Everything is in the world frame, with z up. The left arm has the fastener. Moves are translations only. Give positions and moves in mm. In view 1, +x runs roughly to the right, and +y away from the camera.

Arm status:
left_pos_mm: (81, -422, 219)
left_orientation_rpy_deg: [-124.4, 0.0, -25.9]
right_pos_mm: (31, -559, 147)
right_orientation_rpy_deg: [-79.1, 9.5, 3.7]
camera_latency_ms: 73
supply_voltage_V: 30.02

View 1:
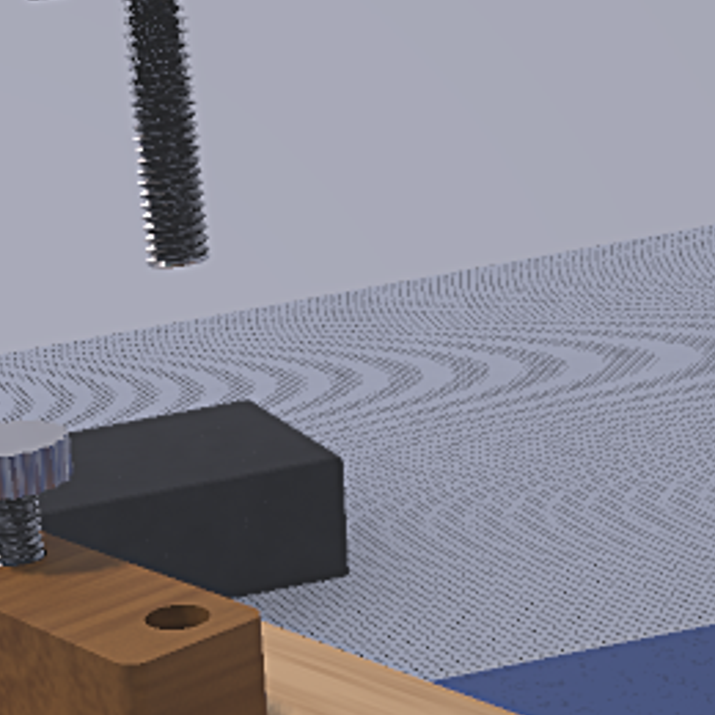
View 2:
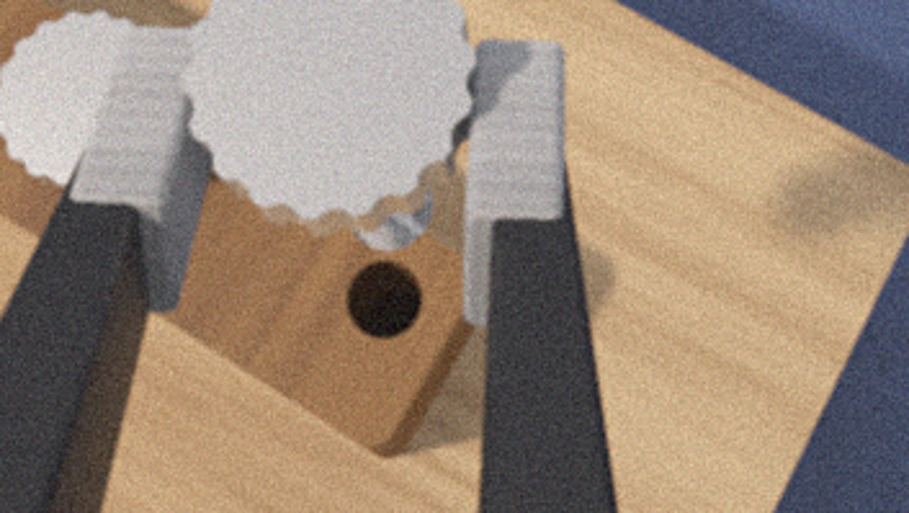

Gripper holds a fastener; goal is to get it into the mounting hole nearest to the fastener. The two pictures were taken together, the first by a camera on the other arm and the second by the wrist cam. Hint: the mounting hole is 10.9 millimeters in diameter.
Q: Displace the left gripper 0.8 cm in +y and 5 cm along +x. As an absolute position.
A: (131, -414, 219)

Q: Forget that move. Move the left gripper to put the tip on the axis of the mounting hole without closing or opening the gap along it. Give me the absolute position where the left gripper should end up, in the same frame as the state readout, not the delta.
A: (76, -423, 219)
